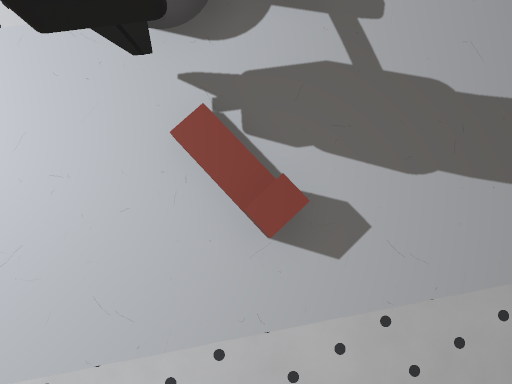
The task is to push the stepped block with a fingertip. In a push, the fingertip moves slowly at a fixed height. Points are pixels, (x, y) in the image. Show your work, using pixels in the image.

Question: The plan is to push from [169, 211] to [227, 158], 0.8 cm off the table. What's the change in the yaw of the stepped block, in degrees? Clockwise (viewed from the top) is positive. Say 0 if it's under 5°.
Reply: Center of mass: [248, 182]
Looking along the push, its line passes 2.9 cm left of the center of mass.
Pushing on the left turns it clockwise.
Answer: 27
